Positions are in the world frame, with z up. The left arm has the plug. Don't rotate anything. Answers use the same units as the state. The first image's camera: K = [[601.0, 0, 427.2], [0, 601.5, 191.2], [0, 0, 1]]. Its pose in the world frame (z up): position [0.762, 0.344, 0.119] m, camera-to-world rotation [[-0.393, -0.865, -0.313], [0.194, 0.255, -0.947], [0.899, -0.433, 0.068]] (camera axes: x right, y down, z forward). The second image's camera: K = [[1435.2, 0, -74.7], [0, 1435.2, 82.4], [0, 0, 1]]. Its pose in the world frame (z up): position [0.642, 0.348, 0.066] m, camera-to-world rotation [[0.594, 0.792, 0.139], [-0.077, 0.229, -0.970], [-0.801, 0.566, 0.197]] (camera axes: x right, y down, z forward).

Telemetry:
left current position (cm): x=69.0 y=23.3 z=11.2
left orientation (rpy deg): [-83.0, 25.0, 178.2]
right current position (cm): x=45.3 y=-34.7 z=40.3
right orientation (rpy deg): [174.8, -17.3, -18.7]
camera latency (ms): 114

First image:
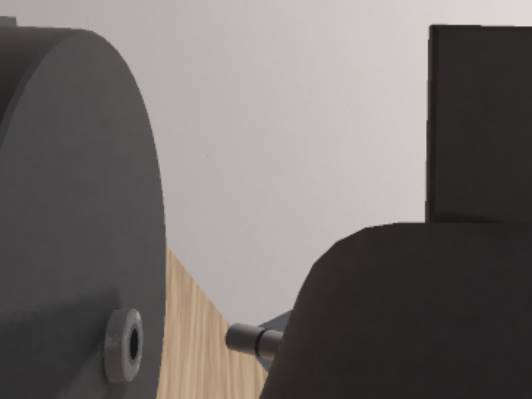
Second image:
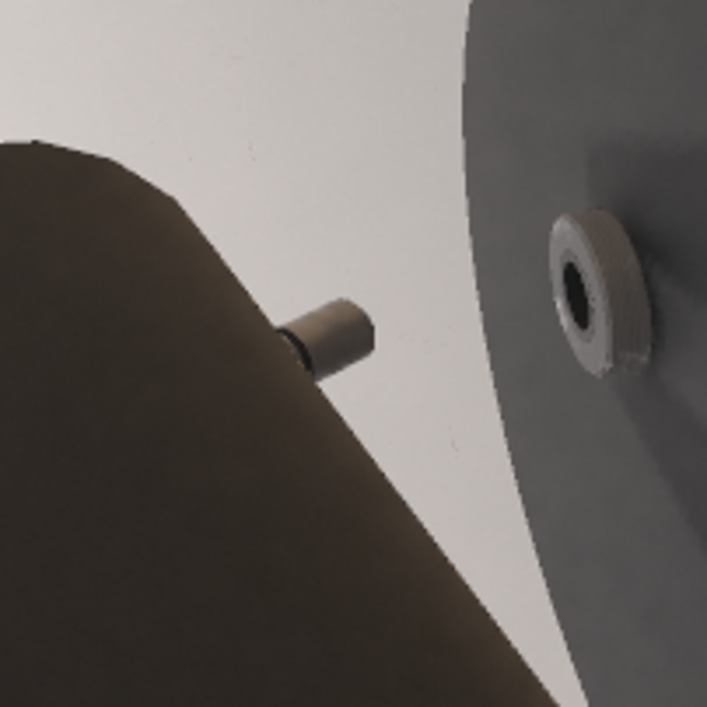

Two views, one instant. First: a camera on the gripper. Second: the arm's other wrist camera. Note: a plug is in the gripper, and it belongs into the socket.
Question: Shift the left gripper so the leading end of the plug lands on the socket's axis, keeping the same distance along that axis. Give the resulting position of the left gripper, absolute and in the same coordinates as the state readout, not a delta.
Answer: x=69.0 y=23.4 z=11.2
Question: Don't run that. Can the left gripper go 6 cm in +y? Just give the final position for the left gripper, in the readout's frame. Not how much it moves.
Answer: x=69.0 y=29.3 z=11.2
